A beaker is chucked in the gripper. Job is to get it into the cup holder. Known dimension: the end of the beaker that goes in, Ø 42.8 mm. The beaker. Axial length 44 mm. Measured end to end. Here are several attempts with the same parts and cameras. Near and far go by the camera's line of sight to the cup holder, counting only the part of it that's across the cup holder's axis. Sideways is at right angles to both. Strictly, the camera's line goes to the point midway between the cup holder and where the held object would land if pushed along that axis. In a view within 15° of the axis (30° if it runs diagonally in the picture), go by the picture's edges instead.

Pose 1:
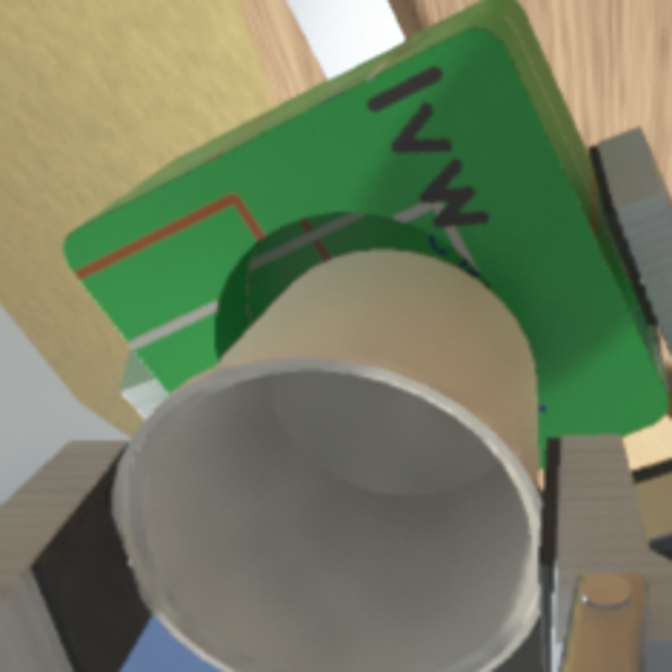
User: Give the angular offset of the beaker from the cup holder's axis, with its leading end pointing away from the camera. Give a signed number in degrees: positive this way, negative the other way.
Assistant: 0
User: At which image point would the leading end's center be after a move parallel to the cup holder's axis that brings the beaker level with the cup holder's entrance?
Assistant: (404, 369)

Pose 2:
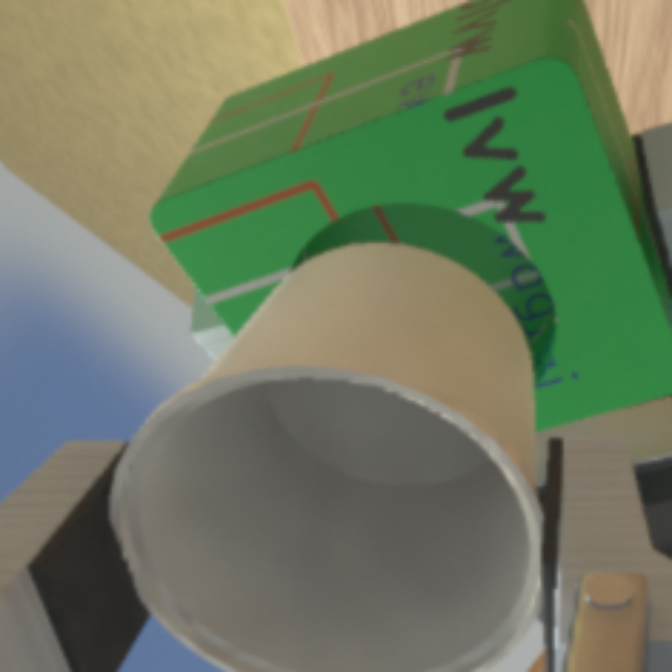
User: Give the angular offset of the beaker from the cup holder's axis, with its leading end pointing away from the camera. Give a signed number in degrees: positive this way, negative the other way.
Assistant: +9
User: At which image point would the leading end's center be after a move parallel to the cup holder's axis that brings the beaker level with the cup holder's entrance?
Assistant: (414, 293)

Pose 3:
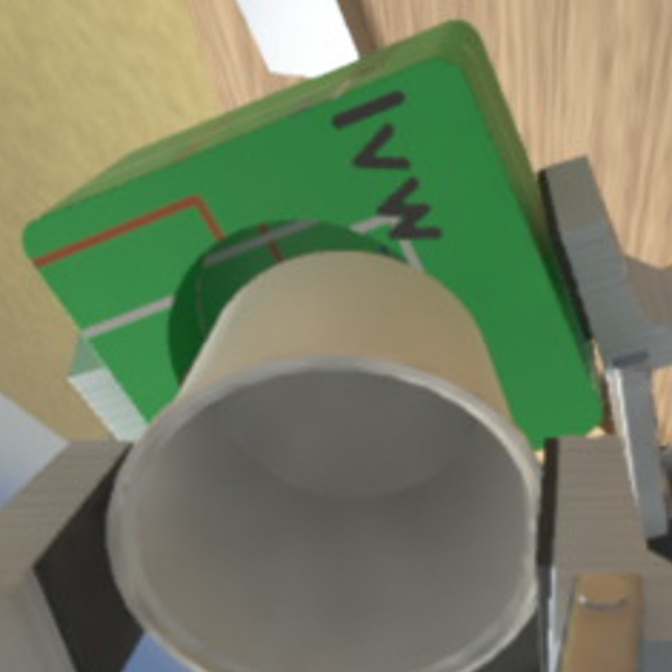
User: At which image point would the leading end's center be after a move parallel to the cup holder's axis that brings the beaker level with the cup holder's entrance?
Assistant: (365, 350)

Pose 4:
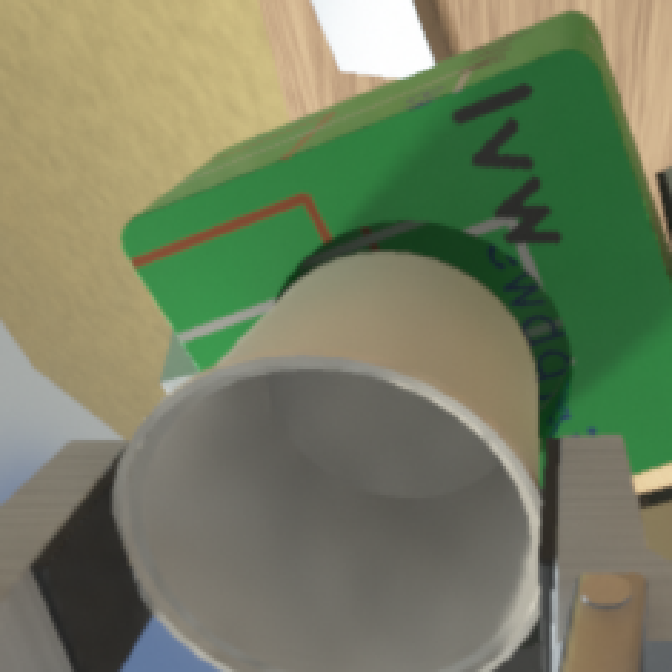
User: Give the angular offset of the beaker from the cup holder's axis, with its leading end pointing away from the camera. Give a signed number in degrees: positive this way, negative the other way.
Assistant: 0
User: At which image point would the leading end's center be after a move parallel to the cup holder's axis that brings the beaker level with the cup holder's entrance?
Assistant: (402, 378)

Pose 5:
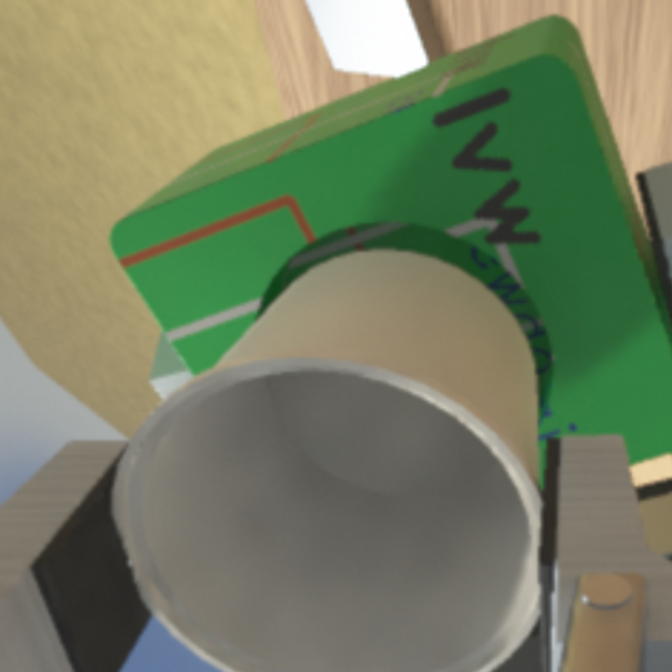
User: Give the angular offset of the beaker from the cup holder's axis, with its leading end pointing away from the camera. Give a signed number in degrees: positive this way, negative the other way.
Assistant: 0
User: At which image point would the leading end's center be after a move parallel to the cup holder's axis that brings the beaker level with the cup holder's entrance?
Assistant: (404, 368)

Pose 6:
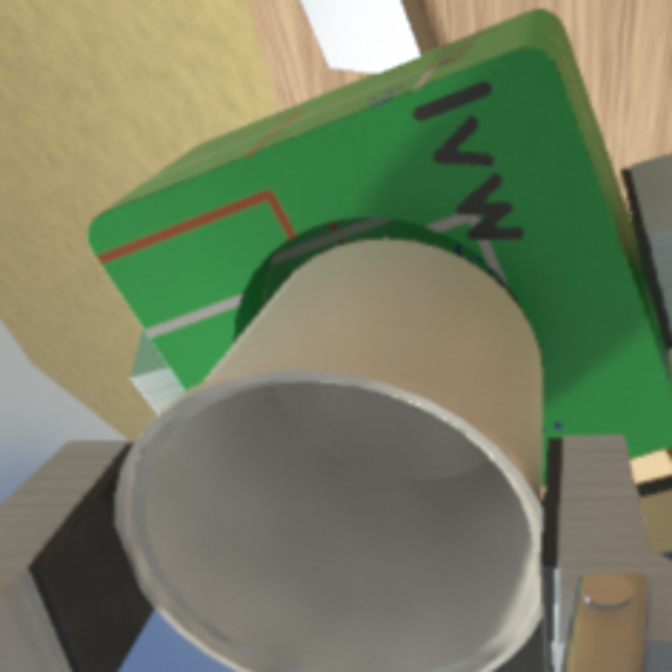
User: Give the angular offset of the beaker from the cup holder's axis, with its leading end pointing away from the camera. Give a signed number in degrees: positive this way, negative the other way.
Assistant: -4
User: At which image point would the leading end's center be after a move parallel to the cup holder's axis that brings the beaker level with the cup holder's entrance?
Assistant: (407, 359)

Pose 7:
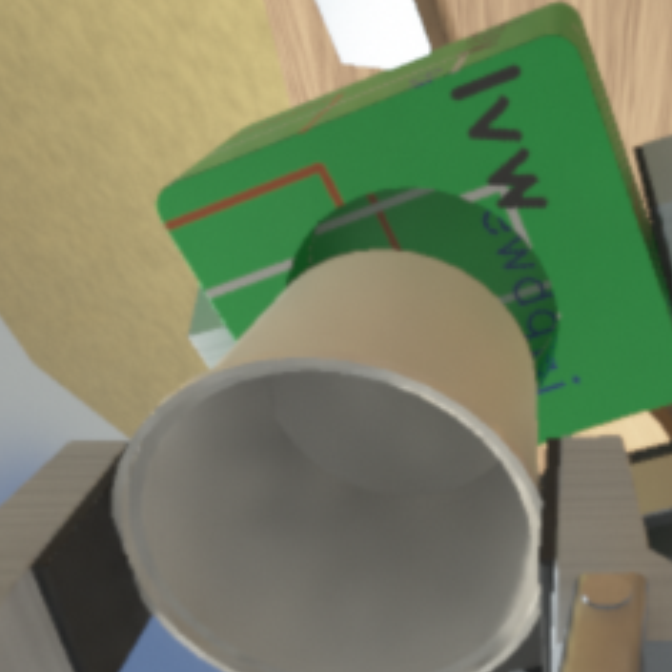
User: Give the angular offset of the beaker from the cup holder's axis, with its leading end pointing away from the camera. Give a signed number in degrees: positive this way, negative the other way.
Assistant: 0
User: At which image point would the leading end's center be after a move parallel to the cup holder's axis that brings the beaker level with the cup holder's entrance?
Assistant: (419, 325)
